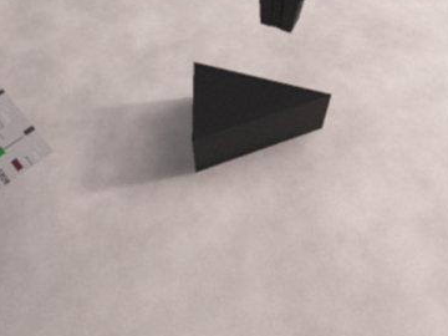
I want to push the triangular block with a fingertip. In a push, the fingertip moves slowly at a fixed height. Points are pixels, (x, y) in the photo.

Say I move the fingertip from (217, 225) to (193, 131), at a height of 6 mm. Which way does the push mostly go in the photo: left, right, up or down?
up

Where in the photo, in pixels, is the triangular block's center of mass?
(238, 114)

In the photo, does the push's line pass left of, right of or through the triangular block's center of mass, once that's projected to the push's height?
Left of it

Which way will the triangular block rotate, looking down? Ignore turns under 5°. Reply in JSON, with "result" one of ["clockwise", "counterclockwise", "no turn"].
{"result": "clockwise"}
